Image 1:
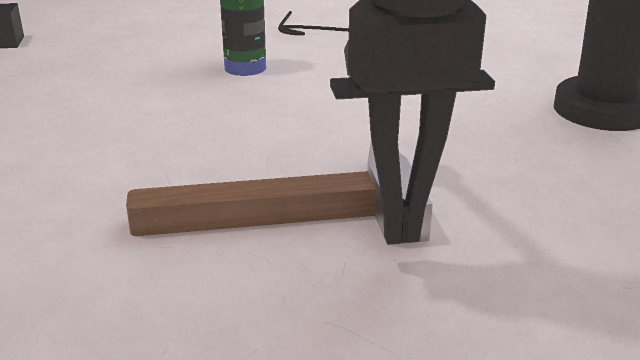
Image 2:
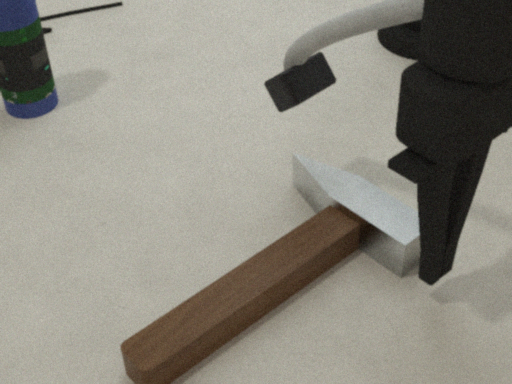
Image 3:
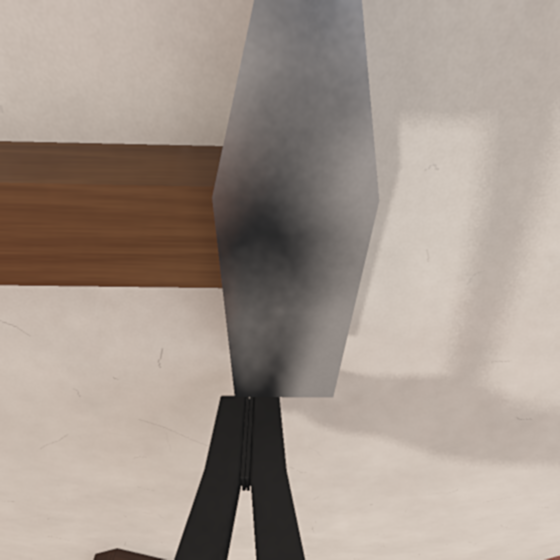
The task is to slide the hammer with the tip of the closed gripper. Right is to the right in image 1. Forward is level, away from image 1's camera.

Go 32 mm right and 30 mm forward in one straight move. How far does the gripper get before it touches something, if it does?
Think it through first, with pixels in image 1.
Path of the gripper's tip: (401, 238) to (444, 213)
Height above the table: 20 mm to 20 mm
After 31 mm, a finger hits the hammer at (429, 216).
Answer: About 31 mm
